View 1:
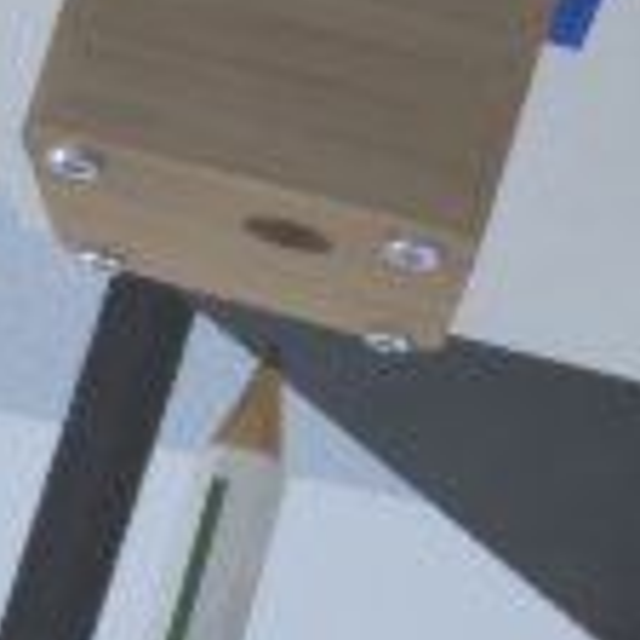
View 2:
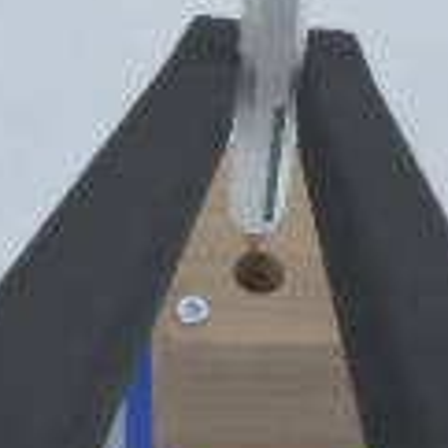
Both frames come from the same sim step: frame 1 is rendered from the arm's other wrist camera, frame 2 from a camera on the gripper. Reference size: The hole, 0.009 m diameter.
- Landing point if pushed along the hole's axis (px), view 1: [312, 229]
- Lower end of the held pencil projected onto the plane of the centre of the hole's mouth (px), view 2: [247, 291]
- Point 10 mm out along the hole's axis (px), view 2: [263, 235]
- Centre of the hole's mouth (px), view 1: [288, 235]
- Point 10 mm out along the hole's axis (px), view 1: [257, 335]
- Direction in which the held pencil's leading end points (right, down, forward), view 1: [0.29, -0.93, 0.21]
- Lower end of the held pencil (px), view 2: [252, 249]
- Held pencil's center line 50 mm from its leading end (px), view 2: [270, 63]
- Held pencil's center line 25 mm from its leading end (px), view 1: [205, 597]
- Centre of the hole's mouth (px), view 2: [258, 272]
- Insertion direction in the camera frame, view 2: [-0.01, 0.78, 0.62]
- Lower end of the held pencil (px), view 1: [276, 343]

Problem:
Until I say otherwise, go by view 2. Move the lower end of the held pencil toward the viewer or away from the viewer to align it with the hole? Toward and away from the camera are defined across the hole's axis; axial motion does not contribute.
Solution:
Away

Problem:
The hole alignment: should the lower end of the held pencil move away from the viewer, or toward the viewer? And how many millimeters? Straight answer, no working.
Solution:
Away, 4.2 mm

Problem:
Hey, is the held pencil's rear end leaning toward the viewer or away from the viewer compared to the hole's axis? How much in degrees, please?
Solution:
Toward, 9.5°

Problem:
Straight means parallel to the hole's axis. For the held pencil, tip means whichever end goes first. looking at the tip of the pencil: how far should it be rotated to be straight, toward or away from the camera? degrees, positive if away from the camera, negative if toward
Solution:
-9.5°
